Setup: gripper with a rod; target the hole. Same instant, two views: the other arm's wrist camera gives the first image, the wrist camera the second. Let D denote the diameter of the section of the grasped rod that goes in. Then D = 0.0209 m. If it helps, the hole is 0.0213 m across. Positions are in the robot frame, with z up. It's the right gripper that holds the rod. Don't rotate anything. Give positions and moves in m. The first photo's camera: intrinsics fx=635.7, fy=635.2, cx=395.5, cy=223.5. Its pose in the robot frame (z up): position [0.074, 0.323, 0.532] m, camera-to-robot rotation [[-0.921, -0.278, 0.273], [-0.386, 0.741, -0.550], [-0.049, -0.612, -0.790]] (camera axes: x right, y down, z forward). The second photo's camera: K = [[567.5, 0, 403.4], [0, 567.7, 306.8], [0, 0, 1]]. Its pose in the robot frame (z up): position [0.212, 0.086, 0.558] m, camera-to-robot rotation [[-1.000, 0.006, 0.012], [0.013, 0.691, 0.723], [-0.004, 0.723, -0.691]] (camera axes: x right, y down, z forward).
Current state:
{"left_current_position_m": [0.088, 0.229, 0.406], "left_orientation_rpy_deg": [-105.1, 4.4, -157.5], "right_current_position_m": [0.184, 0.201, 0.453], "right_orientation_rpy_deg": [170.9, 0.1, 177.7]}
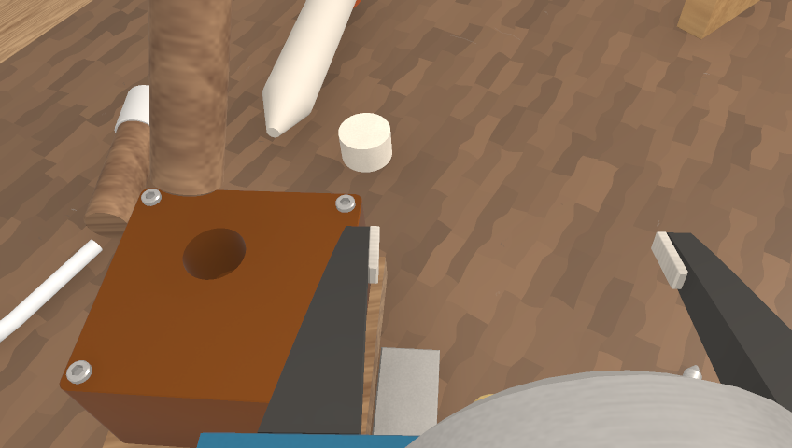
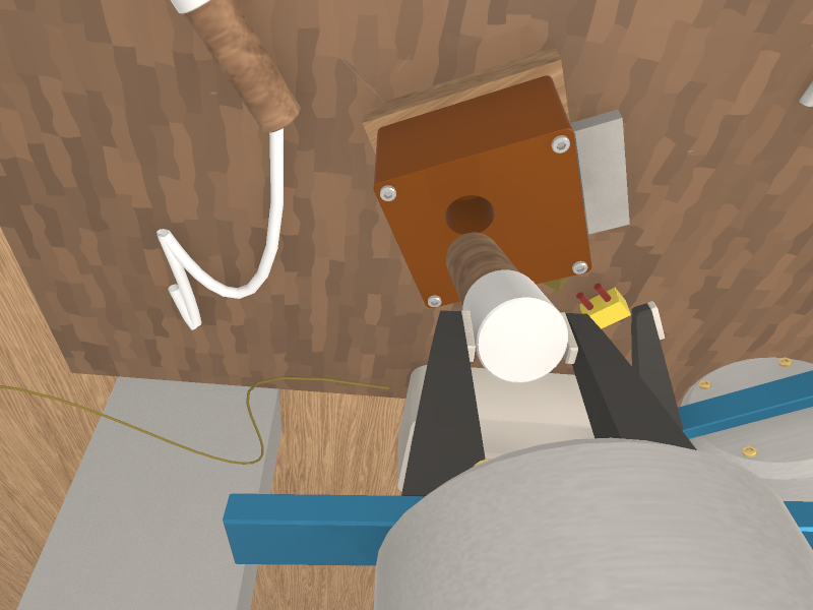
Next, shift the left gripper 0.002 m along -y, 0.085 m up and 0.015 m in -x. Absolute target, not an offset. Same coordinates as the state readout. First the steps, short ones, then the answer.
Now at [0.088, 0.229, 0.406]
Move by [-0.015, -0.002, 0.085]
x: 0.088 - 0.015 = 0.073
y: 0.229 - 0.002 = 0.227
z: 0.406 + 0.085 = 0.491
Final answer: [0.073, 0.227, 0.491]
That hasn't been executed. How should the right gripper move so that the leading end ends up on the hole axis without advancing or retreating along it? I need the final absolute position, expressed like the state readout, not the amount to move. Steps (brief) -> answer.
Now at [0.184, 0.201, 0.453]
Move by [-0.002, 0.004, 0.000]
x: 0.184 - 0.002 = 0.182
y: 0.201 + 0.004 = 0.205
z: 0.453 + 0.000 = 0.453
Final answer: [0.182, 0.205, 0.453]
